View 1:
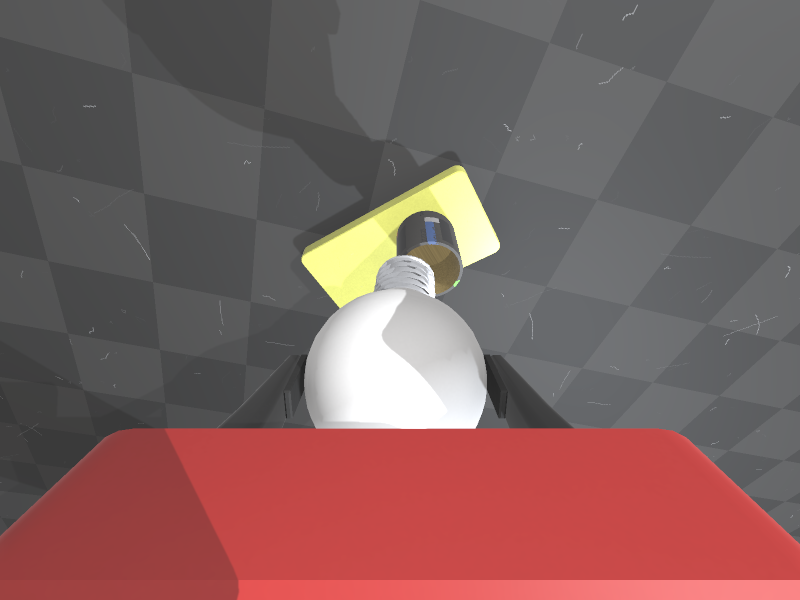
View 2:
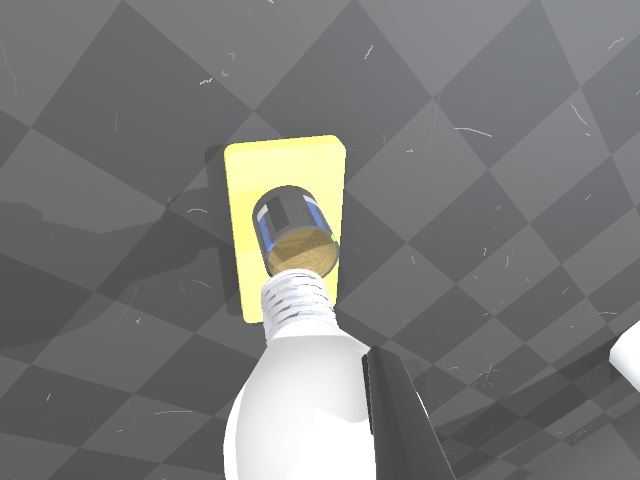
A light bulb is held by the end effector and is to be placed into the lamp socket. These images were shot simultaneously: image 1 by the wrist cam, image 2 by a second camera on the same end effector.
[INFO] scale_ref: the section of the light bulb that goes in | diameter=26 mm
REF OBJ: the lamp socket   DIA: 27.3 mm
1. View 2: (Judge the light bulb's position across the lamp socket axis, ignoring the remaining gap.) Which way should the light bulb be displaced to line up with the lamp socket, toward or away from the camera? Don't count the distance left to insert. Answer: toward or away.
toward
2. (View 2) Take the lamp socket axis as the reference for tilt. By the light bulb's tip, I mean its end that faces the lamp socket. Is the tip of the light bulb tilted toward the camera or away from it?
toward
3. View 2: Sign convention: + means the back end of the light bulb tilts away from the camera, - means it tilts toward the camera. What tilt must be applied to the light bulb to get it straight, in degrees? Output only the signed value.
-2
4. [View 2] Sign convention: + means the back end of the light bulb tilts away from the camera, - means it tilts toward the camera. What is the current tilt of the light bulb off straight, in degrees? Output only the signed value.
+2
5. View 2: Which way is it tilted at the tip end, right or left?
right
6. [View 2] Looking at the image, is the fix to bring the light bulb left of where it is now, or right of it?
The fix is to bring it right.
